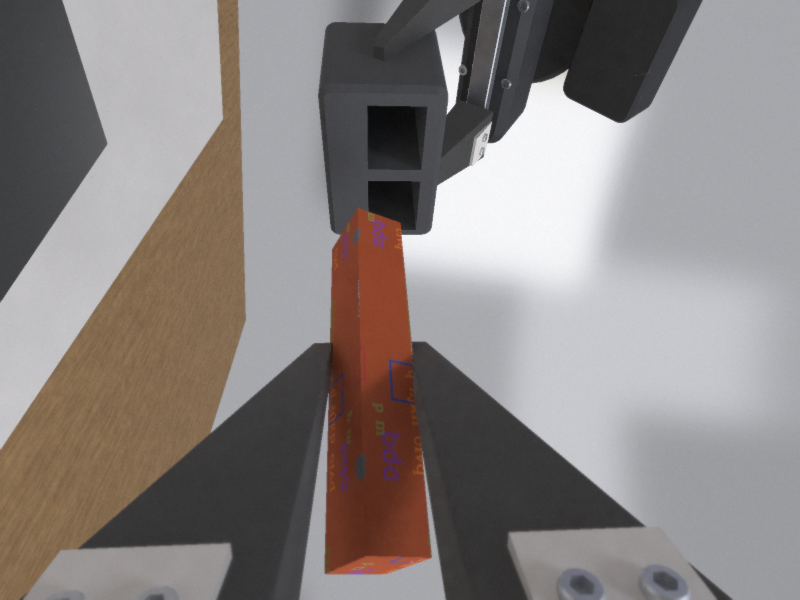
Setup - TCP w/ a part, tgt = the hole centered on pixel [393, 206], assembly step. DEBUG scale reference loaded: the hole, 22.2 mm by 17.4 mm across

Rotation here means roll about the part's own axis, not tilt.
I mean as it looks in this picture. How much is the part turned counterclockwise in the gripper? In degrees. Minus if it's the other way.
-26.3
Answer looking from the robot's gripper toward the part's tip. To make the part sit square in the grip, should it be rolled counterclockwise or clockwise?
Counterclockwise
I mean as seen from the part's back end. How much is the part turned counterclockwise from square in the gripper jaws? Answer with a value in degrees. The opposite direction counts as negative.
-26.3
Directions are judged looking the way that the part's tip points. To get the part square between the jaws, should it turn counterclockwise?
Yes
